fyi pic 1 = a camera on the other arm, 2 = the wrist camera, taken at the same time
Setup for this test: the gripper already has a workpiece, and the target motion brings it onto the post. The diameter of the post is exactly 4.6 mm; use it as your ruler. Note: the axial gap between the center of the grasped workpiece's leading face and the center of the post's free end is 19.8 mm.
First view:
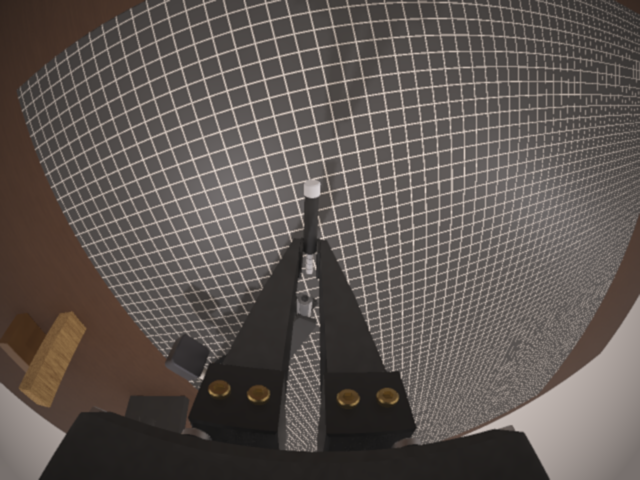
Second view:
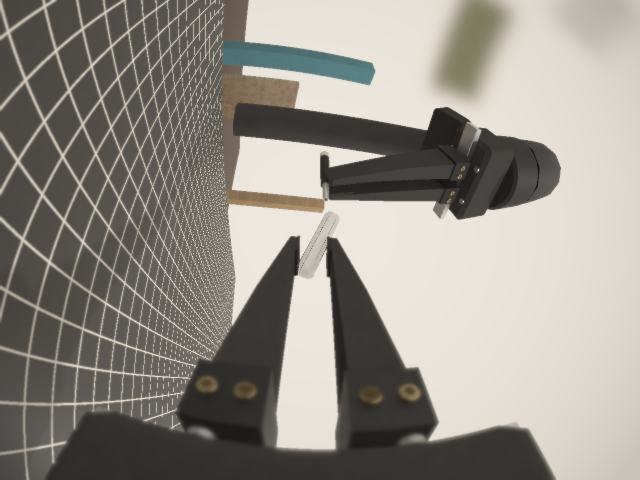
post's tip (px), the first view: (309, 272)
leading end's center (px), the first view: (304, 298)
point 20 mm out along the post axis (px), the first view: (308, 294)
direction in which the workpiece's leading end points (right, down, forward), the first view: [0.06, -0.59, -0.80]
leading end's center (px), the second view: (332, 217)
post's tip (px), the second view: (325, 199)
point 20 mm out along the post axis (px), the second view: (326, 220)
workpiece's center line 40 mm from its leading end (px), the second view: (307, 265)
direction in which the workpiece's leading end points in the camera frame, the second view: [0.34, -0.62, 0.71]
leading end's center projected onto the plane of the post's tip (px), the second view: (331, 197)
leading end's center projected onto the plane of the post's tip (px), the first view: (305, 275)
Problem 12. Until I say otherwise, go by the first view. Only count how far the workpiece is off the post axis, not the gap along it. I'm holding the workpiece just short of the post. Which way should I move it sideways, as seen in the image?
Right.
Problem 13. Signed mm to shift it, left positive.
-2.3 mm
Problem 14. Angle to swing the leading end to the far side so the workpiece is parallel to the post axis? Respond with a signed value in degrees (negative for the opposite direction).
20.0
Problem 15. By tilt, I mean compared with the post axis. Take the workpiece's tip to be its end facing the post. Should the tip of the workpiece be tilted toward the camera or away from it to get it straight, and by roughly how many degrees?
Away from the camera, 20.0°
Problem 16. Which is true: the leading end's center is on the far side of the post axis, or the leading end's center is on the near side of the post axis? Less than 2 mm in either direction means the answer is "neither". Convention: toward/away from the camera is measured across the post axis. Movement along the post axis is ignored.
near side
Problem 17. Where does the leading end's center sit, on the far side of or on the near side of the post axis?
near side
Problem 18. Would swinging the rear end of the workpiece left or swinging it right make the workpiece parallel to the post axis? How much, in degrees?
right, 1.3°
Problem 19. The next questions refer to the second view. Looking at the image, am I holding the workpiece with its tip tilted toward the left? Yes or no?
No
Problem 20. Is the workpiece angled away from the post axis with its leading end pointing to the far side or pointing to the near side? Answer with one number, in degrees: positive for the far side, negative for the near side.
4.6
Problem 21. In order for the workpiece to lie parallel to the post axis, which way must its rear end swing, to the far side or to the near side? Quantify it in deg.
far side, 4.6°
